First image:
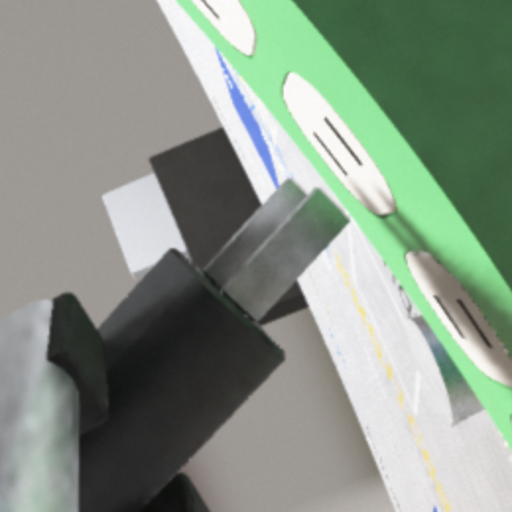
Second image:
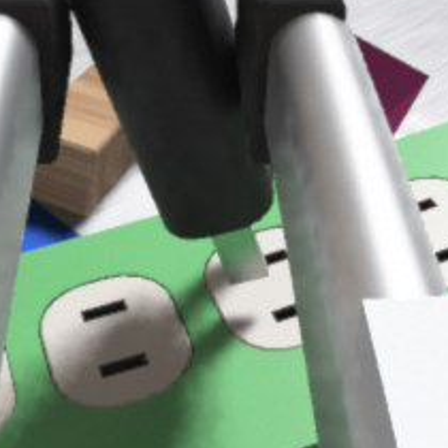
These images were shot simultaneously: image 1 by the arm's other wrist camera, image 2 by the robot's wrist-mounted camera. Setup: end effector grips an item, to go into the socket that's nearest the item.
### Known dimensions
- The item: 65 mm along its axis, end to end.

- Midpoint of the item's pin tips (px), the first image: (319, 196)
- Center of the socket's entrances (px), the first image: (336, 148)
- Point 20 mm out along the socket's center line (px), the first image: (218, 237)
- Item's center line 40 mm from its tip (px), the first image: (125, 406)
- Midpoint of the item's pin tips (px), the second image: (246, 250)
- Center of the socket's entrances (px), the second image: (280, 284)
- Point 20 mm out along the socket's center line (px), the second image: (272, 191)
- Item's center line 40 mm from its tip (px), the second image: (174, 55)
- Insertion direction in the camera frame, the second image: [0.14, 0.87, 0.47]
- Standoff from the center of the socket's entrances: 5.2 mm
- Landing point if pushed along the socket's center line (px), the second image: (249, 273)
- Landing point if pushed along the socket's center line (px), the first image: (348, 174)
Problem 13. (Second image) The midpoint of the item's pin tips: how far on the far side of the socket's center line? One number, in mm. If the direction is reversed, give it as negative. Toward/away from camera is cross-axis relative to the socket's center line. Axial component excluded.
3.4
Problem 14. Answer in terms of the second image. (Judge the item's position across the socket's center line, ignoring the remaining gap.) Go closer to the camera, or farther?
Closer.
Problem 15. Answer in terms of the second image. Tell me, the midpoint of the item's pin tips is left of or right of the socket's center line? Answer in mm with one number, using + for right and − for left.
-5.0
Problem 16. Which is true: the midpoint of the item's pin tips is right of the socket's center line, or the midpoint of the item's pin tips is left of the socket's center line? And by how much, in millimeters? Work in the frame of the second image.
Left, 5.0 mm
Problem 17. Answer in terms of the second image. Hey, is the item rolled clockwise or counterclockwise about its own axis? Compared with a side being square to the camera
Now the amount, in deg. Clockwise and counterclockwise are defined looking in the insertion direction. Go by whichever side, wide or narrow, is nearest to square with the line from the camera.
Clockwise, 9 degrees
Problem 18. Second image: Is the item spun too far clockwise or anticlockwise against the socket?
clockwise
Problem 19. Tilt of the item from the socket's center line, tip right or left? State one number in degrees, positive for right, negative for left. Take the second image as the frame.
10
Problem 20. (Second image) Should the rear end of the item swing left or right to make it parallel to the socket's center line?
Right
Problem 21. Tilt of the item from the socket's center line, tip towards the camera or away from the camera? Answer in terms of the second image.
Away
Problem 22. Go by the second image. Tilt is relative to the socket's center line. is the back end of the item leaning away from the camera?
no
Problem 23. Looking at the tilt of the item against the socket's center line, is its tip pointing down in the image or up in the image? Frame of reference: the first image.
Up
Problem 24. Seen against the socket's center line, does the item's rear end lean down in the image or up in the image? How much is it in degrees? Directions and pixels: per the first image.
Down, 10 degrees
